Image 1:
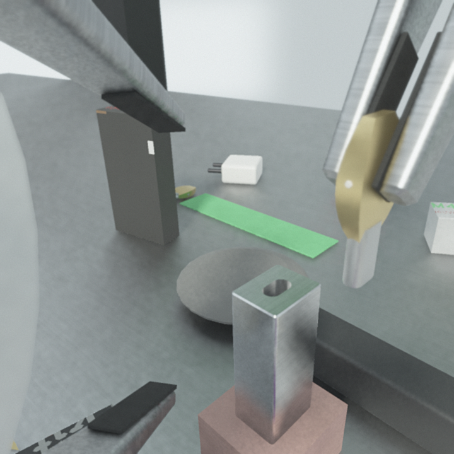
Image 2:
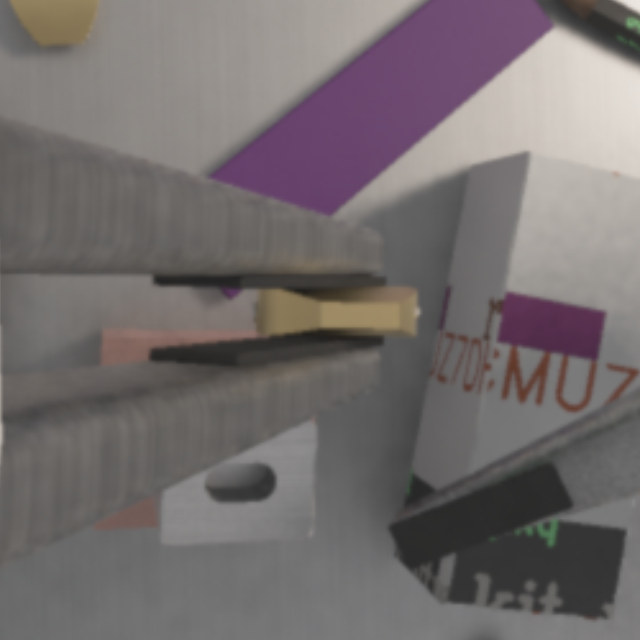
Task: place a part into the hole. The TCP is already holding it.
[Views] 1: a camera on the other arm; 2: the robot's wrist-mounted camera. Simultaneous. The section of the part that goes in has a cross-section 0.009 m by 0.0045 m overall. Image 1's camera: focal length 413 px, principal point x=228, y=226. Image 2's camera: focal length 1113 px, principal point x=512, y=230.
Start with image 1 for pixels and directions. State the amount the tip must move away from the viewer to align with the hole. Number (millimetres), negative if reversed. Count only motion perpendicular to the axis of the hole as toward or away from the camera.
18
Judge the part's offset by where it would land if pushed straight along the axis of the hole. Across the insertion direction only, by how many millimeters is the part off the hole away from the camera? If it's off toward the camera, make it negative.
-18 mm
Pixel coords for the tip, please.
x=357, y=278
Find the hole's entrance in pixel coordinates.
x=276, y=287
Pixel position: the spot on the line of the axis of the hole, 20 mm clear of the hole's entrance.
x=278, y=226
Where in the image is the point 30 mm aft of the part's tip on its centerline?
x=375, y=148
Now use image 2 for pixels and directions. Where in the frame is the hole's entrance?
x=241, y=482
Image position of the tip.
x=301, y=302
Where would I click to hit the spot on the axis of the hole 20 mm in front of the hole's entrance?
x=259, y=512
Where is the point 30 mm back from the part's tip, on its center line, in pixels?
x=347, y=312
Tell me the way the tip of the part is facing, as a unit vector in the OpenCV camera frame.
[-0.34, 0.02, 0.94]
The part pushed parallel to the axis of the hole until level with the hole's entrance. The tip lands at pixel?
x=281, y=297
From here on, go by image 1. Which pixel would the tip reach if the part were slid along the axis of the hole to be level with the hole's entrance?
x=349, y=338
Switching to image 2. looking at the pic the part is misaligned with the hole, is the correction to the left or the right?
to the left
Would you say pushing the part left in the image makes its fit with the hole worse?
No
